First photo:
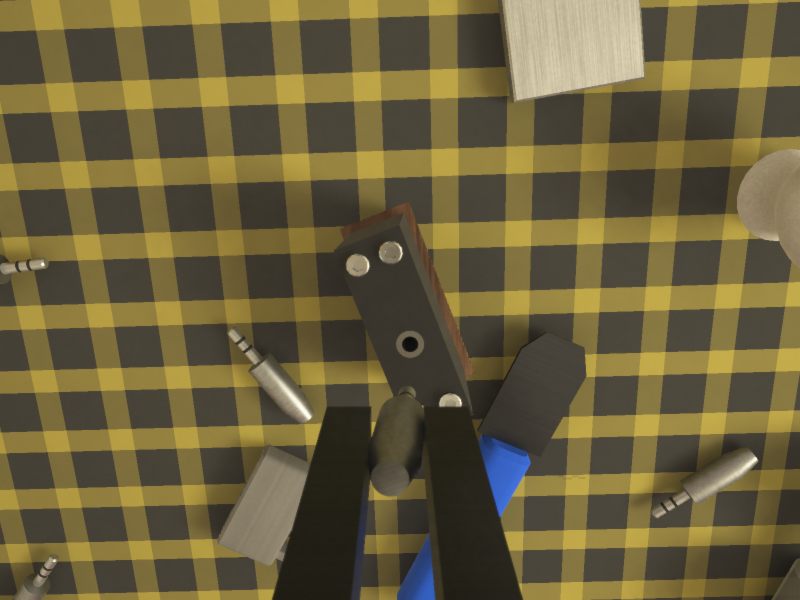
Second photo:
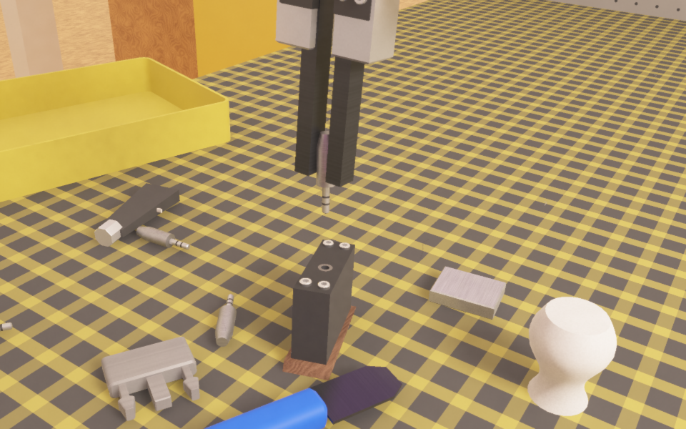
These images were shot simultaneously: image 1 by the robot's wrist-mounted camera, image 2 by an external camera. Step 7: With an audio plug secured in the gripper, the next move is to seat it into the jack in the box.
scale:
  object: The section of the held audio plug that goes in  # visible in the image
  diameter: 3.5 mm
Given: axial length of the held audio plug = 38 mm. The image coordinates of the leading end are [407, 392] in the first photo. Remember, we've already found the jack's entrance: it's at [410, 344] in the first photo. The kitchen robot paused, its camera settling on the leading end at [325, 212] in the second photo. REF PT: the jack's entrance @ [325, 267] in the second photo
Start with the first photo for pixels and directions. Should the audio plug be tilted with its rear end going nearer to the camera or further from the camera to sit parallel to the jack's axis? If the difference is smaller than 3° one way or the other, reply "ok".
ok

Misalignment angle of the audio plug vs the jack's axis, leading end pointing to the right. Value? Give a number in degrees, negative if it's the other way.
3

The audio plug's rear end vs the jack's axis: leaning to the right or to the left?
Left

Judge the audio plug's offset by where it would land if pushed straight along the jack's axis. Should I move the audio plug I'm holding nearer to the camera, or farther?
I should move it nearer.

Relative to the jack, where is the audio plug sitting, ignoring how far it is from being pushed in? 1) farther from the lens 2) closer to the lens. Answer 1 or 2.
1

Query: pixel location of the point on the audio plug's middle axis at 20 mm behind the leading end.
[399, 430]

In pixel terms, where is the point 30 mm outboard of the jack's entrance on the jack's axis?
[407, 383]

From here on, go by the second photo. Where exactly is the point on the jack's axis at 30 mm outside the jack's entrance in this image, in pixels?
[328, 211]

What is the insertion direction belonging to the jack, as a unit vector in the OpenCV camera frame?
[-0.06, 0.91, 0.41]

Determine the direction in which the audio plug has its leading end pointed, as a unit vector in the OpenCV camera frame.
[-0.02, 0.93, 0.38]

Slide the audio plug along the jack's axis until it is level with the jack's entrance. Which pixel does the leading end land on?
[322, 269]

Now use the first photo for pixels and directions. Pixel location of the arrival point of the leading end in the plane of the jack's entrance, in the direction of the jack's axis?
[410, 351]

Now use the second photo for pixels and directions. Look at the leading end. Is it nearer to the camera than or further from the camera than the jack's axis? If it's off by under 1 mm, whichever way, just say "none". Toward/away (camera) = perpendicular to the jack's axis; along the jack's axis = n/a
Nearer

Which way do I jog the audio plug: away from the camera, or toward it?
away
